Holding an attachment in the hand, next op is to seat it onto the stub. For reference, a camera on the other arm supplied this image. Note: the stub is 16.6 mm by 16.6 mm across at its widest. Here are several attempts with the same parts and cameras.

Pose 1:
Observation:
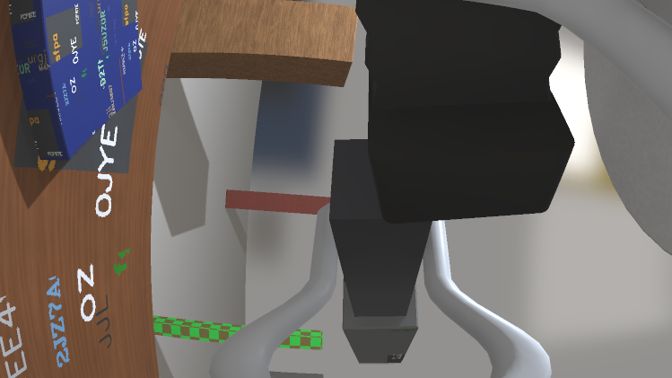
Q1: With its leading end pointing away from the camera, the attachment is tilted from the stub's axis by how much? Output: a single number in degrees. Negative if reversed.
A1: -3
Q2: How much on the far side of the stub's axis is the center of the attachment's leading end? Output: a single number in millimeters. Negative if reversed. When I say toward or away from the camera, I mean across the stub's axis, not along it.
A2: 3.3
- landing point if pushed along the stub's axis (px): (453, 171)
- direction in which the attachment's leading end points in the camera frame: [0.12, 0.52, 0.85]

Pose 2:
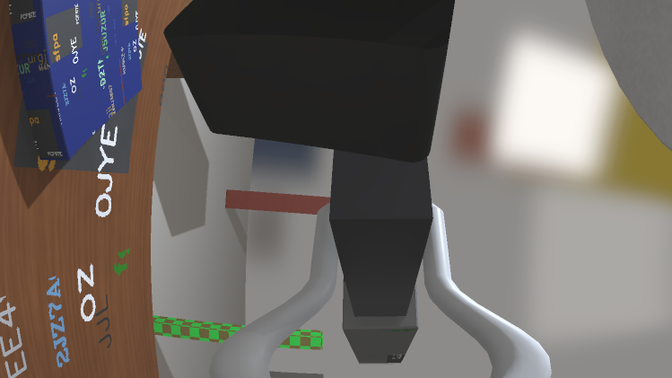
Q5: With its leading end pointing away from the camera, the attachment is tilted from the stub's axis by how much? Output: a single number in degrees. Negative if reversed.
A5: 0
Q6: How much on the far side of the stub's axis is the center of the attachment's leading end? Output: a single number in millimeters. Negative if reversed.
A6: 0.7
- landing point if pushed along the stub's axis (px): (350, 174)
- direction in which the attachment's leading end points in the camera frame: [0.00, 0.46, 0.89]

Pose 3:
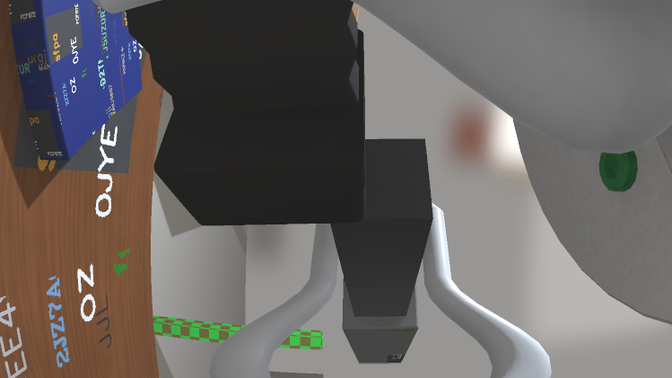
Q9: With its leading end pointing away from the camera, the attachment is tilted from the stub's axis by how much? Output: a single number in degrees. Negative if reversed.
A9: 2
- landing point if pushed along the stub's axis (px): (293, 178)
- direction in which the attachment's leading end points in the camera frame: [-0.02, 0.43, 0.90]

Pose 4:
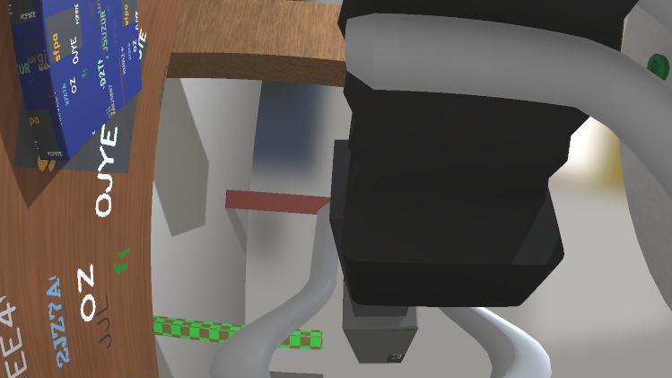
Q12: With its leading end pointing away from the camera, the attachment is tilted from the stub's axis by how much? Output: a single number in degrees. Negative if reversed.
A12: -4
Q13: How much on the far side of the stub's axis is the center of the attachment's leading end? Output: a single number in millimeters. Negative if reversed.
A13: -9.4
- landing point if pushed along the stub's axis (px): (436, 232)
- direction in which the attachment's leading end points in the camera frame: [0.00, 0.53, 0.85]

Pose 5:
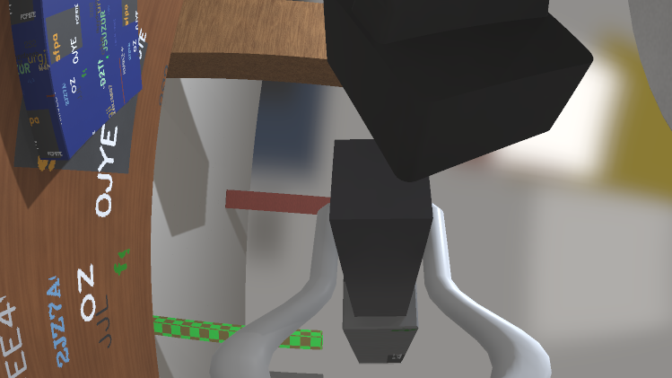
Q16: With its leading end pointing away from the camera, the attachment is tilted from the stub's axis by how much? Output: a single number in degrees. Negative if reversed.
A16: 3
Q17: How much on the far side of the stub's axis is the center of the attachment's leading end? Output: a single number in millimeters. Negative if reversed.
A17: 5.0
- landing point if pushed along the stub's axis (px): (427, 157)
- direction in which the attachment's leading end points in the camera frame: [-0.05, 0.41, 0.91]

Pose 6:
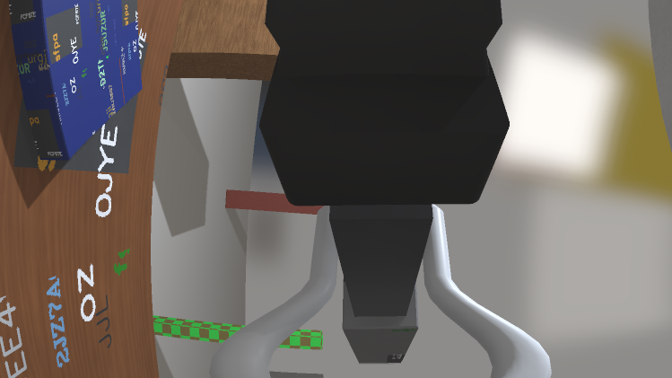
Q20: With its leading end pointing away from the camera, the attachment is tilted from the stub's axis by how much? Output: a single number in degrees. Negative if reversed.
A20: 0
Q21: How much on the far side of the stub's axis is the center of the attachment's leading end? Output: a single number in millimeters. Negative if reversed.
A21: 0.0
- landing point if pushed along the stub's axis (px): (382, 175)
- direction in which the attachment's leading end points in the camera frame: [0.00, 0.46, 0.89]

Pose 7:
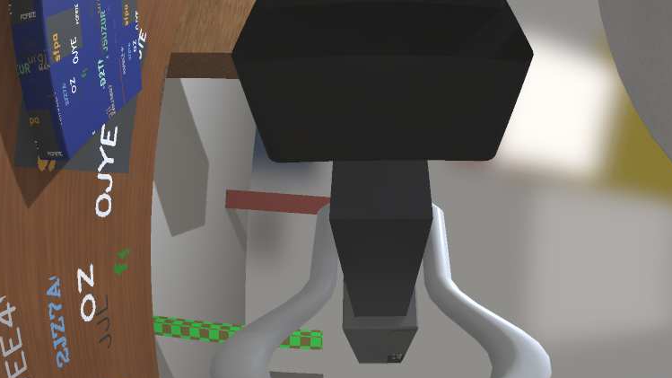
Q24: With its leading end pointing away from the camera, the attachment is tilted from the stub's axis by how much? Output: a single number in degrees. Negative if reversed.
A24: 0
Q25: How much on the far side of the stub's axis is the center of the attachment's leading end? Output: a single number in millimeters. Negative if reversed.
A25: 0.0
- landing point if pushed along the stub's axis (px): (380, 175)
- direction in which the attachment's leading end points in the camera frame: [0.00, 0.46, 0.89]

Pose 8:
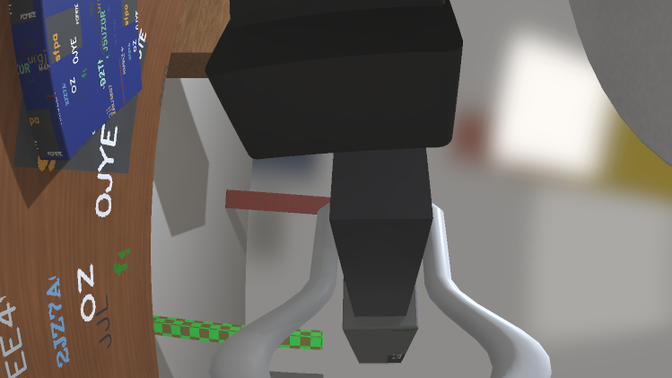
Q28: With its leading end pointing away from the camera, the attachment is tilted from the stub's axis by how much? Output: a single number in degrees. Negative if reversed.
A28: -1
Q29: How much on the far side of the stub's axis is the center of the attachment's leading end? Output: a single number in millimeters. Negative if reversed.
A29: 3.8
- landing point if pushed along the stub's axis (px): (356, 159)
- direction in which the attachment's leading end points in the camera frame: [0.07, 0.47, 0.88]
